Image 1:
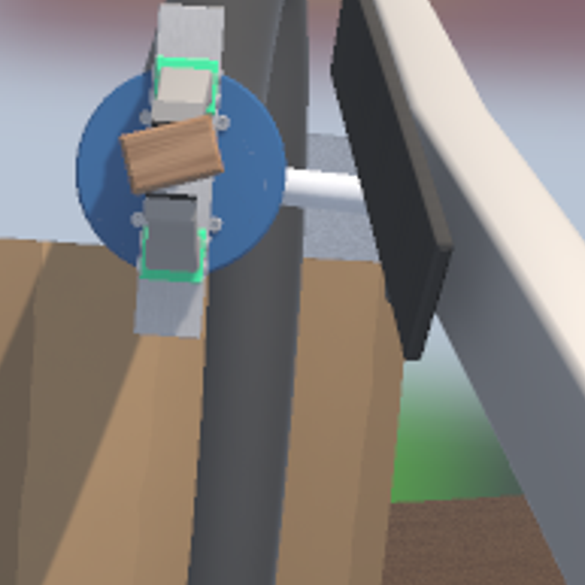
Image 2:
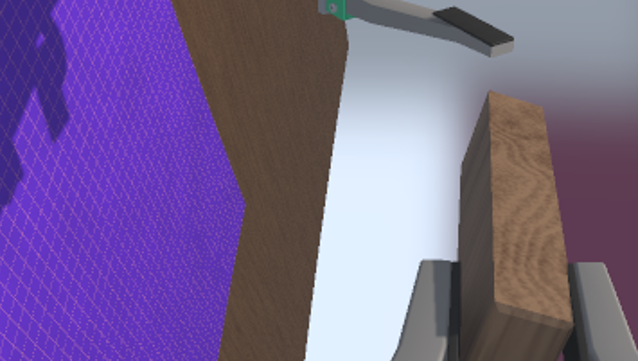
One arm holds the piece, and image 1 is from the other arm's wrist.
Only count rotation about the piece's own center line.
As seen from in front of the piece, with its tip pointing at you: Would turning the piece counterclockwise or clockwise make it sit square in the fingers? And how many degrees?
18 degrees clockwise
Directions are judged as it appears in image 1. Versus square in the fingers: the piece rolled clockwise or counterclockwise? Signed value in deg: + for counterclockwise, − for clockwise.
18
